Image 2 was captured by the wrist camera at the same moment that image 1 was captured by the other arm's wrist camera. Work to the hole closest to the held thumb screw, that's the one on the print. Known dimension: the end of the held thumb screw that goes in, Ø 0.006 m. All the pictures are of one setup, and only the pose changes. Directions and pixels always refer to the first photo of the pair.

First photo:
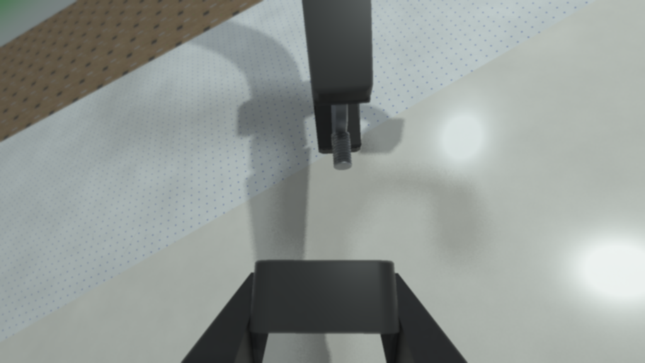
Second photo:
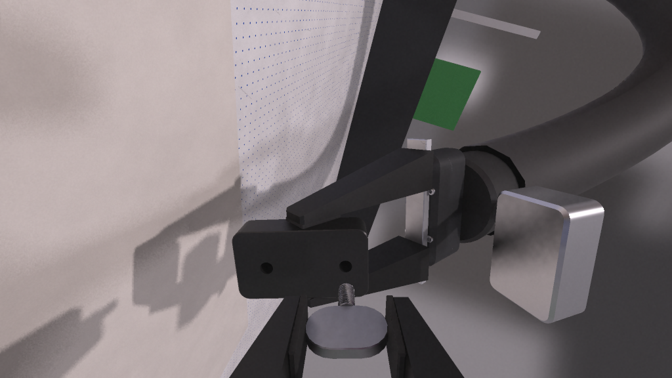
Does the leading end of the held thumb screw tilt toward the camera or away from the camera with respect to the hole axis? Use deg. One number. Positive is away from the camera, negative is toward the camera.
0
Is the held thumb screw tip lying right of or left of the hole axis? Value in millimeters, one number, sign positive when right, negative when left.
7
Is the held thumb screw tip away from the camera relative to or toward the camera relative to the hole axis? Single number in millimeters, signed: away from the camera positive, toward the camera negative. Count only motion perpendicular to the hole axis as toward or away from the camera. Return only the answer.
0
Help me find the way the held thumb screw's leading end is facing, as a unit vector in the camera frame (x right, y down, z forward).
[0.05, 0.94, -0.34]

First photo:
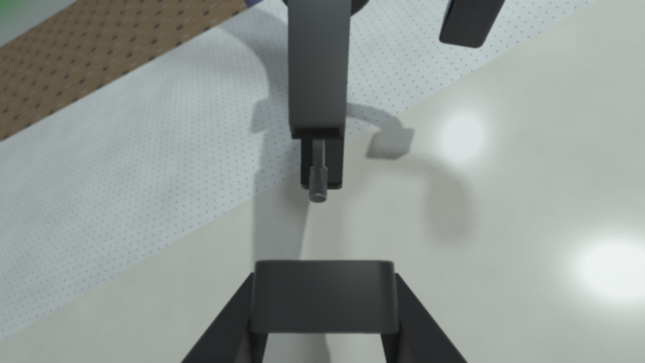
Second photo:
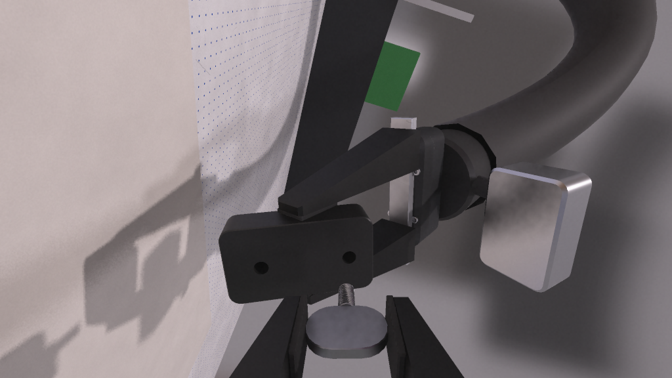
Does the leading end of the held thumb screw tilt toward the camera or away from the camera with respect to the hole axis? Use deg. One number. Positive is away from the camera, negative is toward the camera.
-10
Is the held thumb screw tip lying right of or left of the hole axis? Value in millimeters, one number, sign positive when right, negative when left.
-1
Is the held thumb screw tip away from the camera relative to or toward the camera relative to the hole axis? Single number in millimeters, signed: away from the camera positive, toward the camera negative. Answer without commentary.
5
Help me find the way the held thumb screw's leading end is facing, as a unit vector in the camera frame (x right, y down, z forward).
[-0.02, 0.87, -0.50]

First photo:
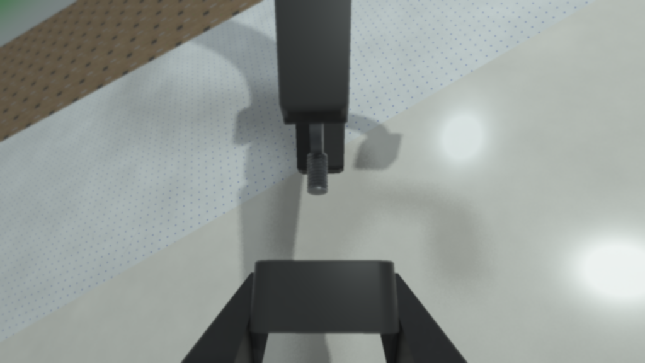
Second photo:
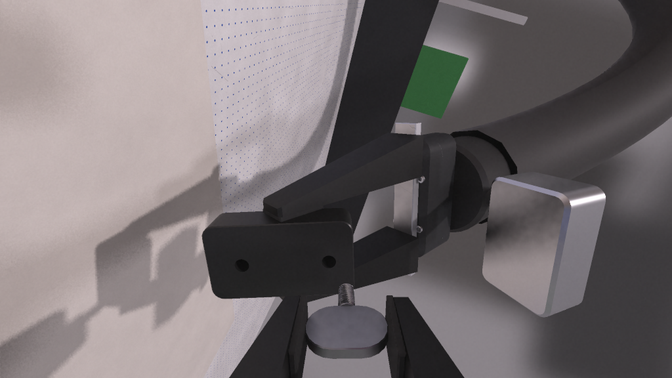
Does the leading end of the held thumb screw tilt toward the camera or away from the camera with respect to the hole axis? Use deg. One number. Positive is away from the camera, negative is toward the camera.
-2
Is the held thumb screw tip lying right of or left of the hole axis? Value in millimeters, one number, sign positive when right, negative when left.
-1
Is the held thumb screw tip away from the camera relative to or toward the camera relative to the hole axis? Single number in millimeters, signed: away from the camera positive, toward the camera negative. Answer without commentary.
-7
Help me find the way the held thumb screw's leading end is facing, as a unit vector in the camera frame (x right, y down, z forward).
[0.01, 0.93, -0.37]

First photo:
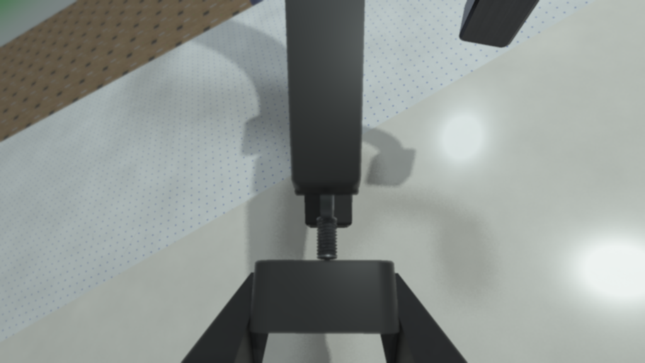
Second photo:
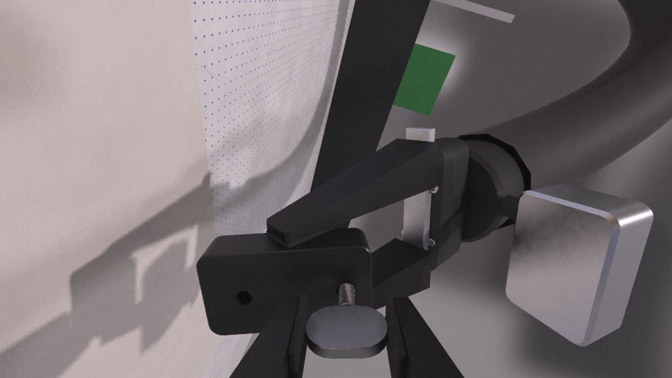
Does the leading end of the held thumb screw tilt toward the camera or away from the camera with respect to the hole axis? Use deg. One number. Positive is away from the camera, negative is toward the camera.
-5
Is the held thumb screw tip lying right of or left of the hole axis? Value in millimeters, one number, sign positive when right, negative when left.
2
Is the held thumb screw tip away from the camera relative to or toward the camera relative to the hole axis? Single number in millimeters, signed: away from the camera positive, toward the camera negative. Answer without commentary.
-1
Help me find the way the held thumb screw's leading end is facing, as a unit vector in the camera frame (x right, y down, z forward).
[0.00, 0.91, -0.41]

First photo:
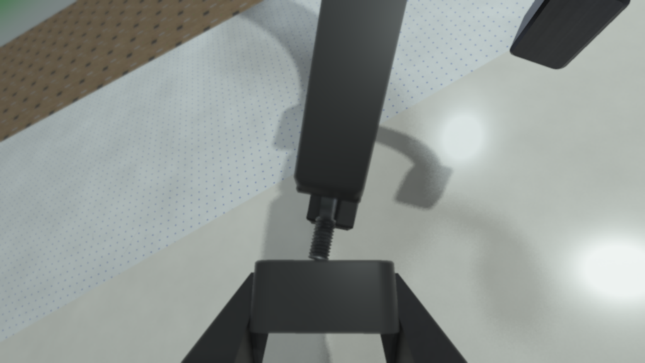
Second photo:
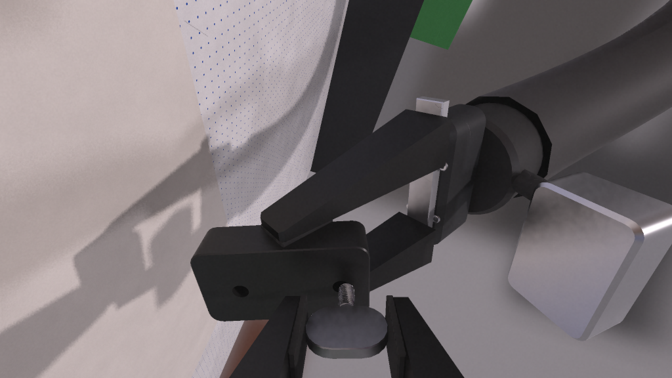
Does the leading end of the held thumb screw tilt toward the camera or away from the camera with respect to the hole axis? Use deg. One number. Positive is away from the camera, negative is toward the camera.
-2
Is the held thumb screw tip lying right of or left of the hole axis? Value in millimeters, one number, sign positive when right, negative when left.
-1
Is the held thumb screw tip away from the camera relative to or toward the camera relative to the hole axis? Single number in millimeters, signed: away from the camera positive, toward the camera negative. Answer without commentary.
-2
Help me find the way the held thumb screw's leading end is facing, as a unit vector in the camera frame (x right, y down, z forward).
[-0.20, 0.91, -0.36]
